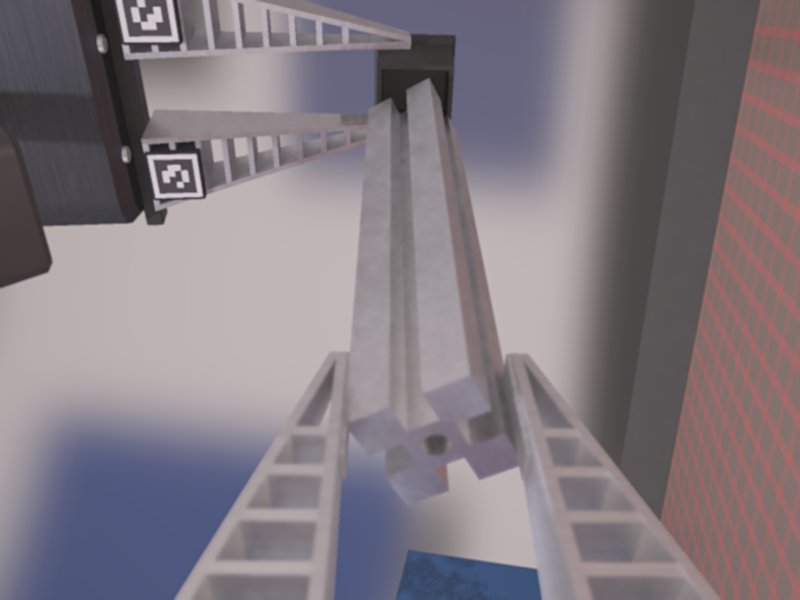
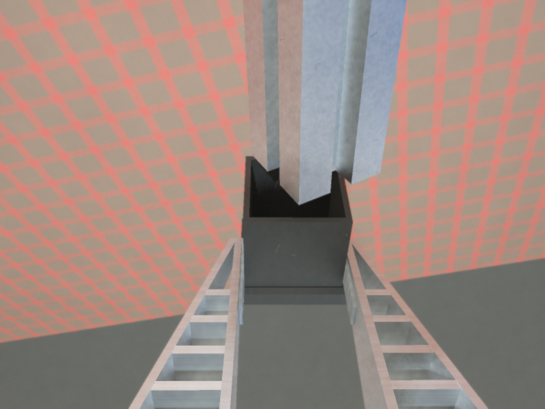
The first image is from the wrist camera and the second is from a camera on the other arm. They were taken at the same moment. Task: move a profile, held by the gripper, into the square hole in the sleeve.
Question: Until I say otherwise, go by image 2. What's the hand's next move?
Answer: Tilt the profile's tail end 2.1° to the right, pivoting on its tip. Turn it 28.6° clockwise, as seen from its tail end. Shift the profile 3.7 mm to the left. Then push it straight in.
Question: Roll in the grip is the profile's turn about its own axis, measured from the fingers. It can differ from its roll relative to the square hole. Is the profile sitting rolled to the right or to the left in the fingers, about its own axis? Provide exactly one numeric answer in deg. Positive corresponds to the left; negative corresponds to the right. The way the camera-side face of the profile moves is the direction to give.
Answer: -28.6
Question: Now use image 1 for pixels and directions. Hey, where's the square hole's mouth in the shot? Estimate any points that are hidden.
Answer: (414, 102)
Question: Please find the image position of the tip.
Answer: (413, 122)
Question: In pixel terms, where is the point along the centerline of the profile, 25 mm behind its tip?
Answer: (416, 156)
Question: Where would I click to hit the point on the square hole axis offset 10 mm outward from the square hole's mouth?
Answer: (415, 115)
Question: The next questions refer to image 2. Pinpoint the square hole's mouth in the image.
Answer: (295, 186)
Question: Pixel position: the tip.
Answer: (313, 163)
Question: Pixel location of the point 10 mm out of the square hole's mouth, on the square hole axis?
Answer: (297, 150)
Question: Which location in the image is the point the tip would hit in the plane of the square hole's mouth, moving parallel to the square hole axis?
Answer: (311, 187)
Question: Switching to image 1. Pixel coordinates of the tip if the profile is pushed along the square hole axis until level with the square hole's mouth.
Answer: (413, 114)
